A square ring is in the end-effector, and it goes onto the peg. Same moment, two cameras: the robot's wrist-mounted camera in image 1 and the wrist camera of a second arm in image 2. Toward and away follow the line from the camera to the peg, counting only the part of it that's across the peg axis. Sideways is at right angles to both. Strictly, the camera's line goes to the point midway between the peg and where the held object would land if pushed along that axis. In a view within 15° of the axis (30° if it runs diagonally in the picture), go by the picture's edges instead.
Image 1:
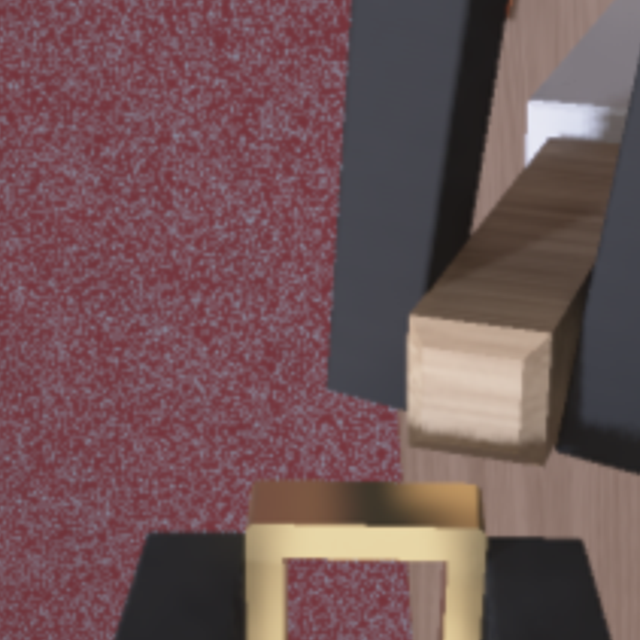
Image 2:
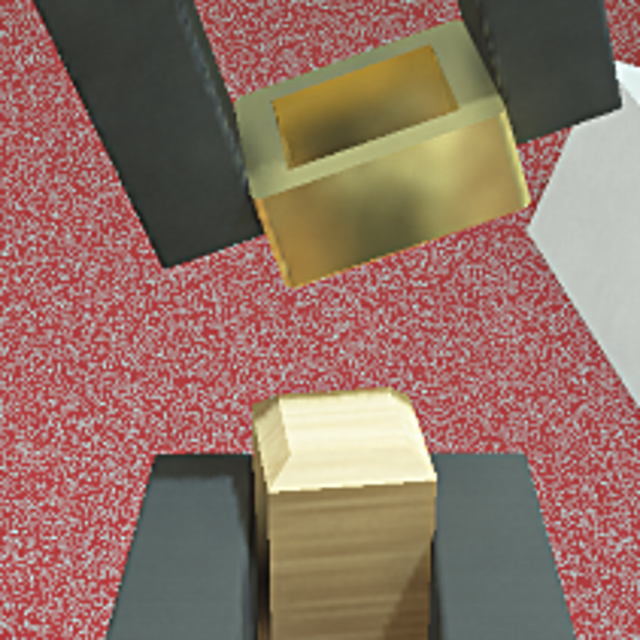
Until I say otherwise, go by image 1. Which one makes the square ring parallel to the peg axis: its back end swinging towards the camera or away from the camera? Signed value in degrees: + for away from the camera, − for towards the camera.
+9
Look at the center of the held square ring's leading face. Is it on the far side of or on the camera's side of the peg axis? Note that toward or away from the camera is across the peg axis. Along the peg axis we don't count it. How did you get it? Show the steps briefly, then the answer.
Image 1: leading end at [364, 579], peg at [471, 401]
Image 2: leading end at [391, 195], peg at [341, 419]
Let g be the gap along the axis, d the offset away from image 1's camera, and s the offset to the right in image 1
s ≈ 0.6 mm
In image 1 it looks 18.1 mm out along the axis: 0.49 g + 0.87 d = 18.1
In image 2 it looks 18.0 mm out along the axis: 0.86 g + 0.49 d + 0.17 s = 18.0
Solving: g = 13.2 mm, d = 13.4 mm
=> Far side
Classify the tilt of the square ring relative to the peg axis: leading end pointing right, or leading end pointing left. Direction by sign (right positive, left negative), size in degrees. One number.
-16
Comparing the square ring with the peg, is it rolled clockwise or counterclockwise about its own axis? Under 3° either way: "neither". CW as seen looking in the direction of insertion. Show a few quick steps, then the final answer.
Across its leading end, its midline runs from [252, 577] to [476, 582]
Matched to the peg, that would run from [252, 579] to [476, 580]
So it's rolled about 1° clockwise
=> neither
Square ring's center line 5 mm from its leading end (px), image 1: [363, 609]
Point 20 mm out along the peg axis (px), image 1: [404, 505]
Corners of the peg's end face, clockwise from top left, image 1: [423, 347], [522, 360], [518, 454], [421, 439]
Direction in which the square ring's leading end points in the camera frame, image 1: [0.02, -0.55, 0.83]
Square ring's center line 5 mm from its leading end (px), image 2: [373, 140]
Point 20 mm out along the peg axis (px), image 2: [342, 181]
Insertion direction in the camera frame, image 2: [0.00, 0.81, 0.58]
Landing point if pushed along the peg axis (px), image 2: [387, 342]
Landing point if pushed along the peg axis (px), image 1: [409, 509]
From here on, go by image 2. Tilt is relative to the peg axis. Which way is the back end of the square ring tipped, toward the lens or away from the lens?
Toward the lens
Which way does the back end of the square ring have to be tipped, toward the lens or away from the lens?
Away from the lens
